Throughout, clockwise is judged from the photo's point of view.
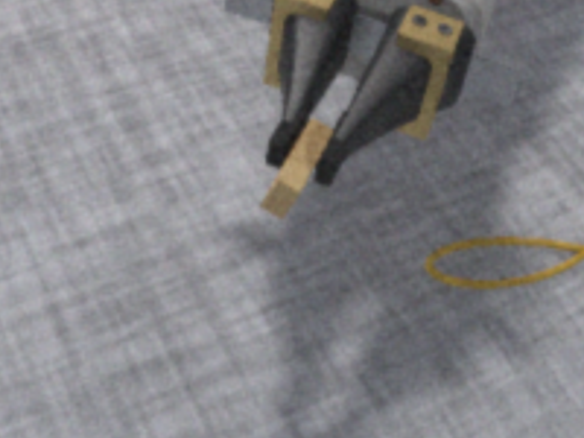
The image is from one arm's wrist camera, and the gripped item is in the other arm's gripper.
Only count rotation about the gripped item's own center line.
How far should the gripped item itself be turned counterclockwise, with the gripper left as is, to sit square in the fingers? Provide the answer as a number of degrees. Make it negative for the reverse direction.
16
